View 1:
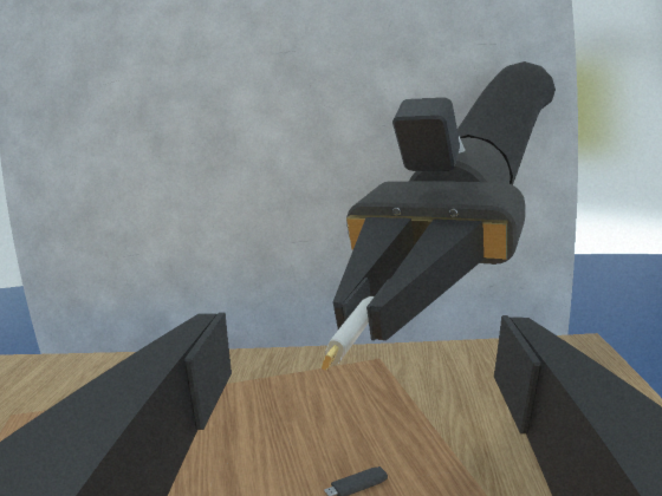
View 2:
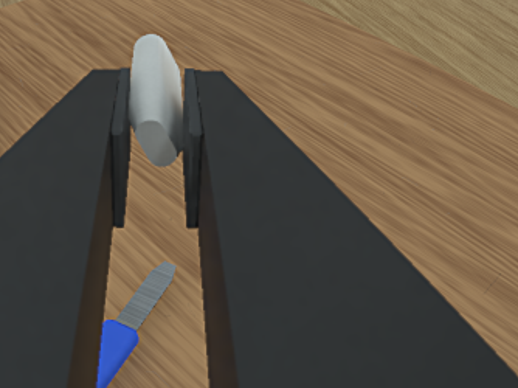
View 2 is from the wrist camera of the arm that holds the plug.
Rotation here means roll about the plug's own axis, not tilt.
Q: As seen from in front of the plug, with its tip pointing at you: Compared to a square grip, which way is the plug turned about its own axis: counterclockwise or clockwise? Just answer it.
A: clockwise

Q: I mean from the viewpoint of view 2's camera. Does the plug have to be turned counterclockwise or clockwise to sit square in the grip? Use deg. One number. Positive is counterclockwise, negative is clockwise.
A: -27
